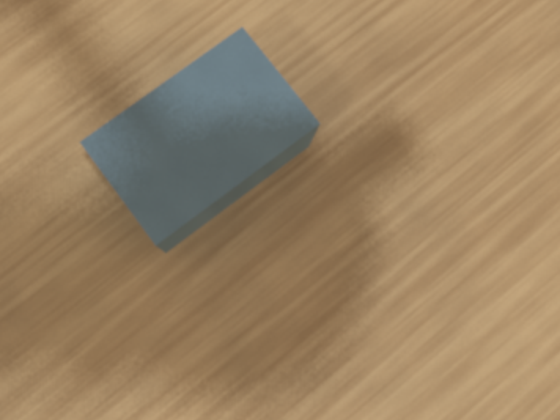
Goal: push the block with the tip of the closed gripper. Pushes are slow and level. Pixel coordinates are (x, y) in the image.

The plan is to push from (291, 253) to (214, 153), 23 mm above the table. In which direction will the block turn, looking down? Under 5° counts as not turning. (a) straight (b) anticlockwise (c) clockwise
a
